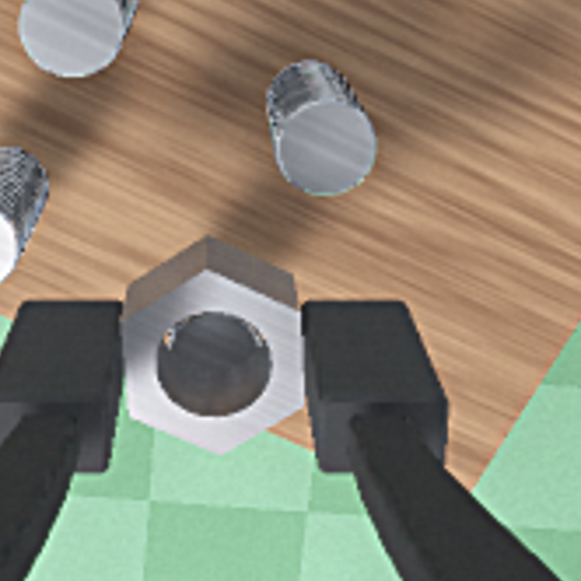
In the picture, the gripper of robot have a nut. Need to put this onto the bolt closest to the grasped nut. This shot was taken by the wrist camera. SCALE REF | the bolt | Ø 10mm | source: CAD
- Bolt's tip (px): [214, 355]
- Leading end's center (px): [213, 321]
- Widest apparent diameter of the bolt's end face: 95 px
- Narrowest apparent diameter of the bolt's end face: 85 px
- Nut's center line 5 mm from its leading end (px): [213, 346]
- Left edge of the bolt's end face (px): [167, 355]
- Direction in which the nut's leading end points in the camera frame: [0.00, -0.25, 0.97]
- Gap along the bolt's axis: 2 mm
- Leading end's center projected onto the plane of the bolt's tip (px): [213, 314]
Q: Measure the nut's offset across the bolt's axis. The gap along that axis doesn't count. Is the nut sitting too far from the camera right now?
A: No
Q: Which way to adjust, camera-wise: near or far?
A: Far.
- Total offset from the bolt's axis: 5 mm
